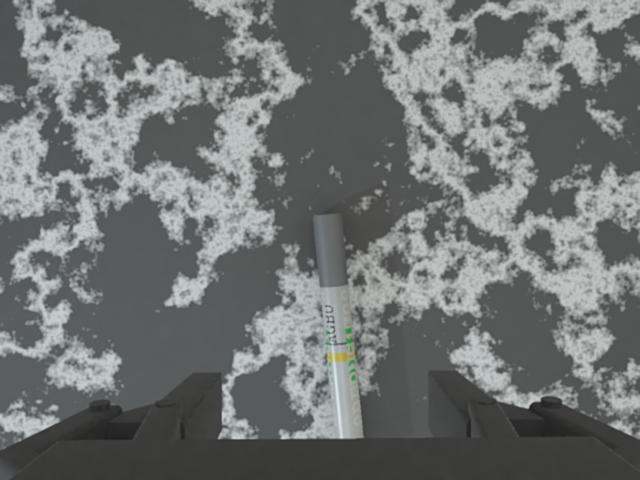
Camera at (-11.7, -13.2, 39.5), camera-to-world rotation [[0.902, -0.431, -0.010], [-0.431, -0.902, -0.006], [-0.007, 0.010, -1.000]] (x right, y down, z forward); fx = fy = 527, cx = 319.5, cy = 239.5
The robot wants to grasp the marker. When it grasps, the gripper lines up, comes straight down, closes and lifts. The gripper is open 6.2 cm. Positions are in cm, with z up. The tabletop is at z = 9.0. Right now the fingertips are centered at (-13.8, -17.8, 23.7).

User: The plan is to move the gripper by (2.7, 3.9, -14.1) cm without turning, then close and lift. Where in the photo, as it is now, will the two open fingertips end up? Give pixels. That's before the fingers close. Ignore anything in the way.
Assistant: (282, 241) and (391, 240)

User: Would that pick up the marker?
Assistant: Yes
